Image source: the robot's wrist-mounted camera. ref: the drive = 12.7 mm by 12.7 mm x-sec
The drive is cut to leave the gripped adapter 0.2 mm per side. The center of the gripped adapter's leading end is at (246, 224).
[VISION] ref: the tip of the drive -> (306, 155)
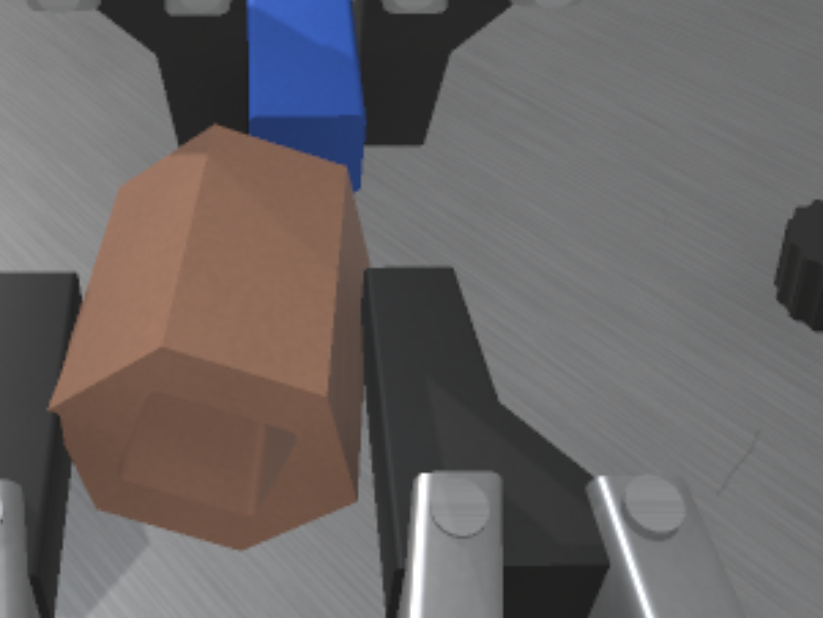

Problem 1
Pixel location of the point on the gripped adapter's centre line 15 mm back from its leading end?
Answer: (225, 336)
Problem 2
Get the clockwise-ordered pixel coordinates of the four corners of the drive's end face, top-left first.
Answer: (248, 116), (366, 115), (360, 192), (249, 193)
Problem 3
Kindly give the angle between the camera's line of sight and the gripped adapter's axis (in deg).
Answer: 45
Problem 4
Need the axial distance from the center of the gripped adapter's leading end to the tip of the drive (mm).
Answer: 9.2
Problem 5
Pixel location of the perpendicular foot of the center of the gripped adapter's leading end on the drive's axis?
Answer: (310, 221)
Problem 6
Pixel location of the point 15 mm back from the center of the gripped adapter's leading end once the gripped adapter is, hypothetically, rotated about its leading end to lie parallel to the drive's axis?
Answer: (247, 349)
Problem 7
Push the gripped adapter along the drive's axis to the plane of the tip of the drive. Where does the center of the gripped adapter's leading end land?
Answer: (246, 159)
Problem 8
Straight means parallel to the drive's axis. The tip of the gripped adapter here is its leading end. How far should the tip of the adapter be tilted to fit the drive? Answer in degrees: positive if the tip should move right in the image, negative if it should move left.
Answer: -7°
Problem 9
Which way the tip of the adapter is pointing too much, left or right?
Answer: It points too much to the right.
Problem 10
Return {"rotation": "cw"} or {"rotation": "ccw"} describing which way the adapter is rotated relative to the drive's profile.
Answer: {"rotation": "cw"}
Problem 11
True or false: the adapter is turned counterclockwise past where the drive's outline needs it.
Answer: False
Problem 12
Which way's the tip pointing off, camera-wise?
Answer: Away from the camera.
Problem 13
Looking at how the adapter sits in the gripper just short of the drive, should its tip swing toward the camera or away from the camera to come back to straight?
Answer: Its tip should swing 7° toward the camera.
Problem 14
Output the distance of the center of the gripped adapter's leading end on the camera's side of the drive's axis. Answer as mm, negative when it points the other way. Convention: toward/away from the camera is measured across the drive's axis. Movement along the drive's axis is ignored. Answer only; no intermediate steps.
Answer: -0.2
